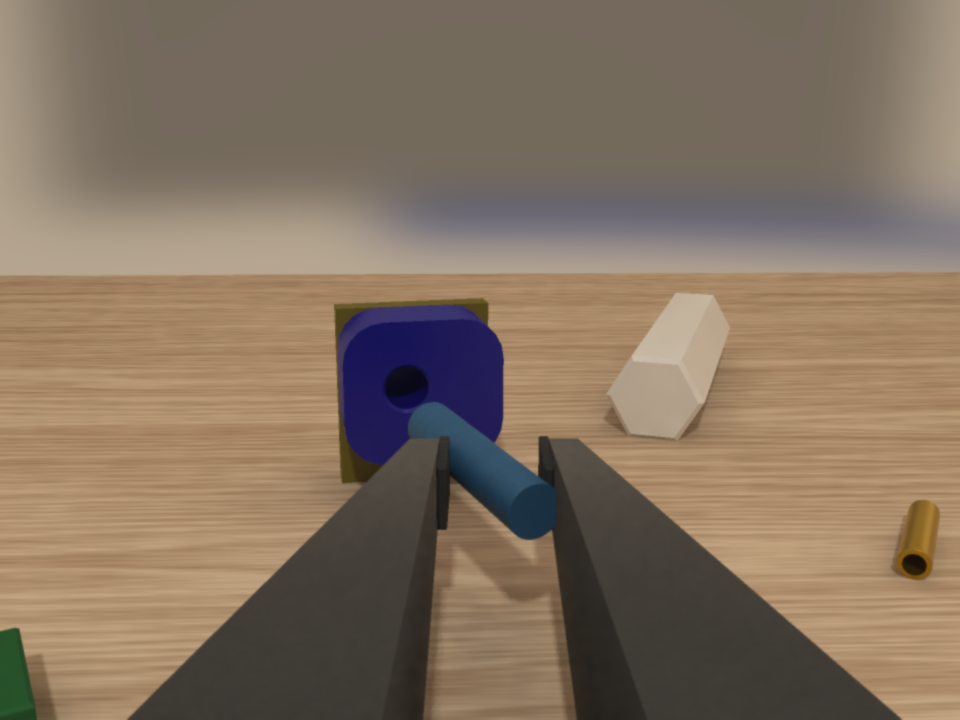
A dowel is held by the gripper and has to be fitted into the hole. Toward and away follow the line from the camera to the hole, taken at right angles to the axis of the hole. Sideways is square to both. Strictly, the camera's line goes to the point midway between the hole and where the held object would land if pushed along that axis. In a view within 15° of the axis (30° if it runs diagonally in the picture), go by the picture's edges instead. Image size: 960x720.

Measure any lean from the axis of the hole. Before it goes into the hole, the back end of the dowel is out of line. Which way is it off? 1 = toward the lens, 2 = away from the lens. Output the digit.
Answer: 2

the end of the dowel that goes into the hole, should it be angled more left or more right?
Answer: right

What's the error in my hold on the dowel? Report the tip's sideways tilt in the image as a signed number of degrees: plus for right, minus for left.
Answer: -11°

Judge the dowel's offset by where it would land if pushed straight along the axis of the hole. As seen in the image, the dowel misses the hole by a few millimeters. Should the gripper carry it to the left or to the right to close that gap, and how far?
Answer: To the left, 1 mm

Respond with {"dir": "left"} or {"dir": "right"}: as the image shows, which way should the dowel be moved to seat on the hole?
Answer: {"dir": "left"}
